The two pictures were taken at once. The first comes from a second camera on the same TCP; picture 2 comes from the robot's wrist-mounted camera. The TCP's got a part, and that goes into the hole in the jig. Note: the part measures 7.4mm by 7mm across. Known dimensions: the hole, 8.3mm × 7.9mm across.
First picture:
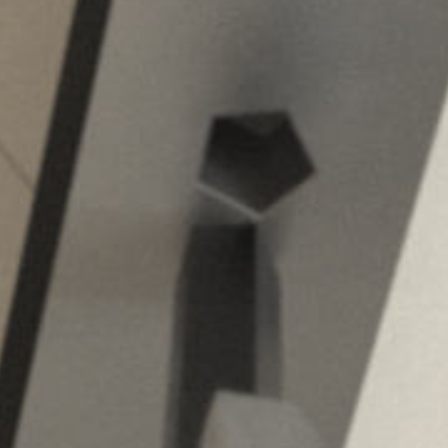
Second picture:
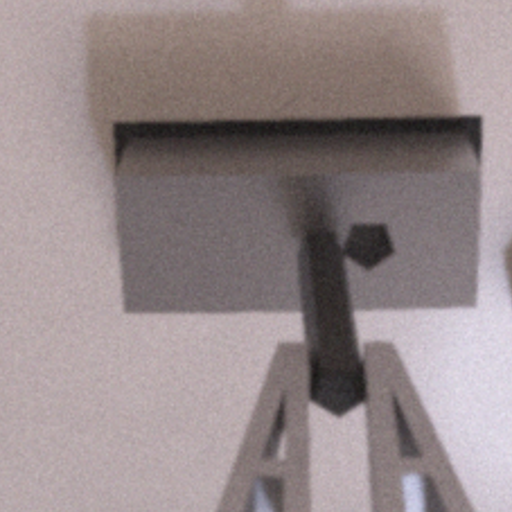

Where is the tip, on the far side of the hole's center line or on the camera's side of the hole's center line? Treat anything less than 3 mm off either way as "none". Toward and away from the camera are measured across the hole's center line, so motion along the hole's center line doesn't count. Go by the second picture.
none
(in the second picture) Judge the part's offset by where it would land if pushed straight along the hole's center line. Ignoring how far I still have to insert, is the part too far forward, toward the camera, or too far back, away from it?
It's too far forward.
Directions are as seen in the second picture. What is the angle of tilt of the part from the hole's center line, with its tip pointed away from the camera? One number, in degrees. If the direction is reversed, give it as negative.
-0.7
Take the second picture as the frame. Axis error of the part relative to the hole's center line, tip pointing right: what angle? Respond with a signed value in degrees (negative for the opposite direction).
-2.1
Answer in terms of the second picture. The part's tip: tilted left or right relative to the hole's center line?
left
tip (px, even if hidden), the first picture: [226, 262]
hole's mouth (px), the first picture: [254, 160]
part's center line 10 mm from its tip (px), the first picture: [224, 324]
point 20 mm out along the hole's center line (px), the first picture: [247, 289]
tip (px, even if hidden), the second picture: [320, 248]
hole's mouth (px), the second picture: [368, 245]
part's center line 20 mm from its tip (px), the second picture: [327, 305]
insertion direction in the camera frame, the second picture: [0.00, -0.26, 0.97]
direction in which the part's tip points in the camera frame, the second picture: [-0.03, -0.27, 0.96]
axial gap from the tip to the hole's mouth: 1.3 mm
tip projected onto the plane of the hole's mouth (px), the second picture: [320, 244]
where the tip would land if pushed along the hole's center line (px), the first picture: [227, 254]
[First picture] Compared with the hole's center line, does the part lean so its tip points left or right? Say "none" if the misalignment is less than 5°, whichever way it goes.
none
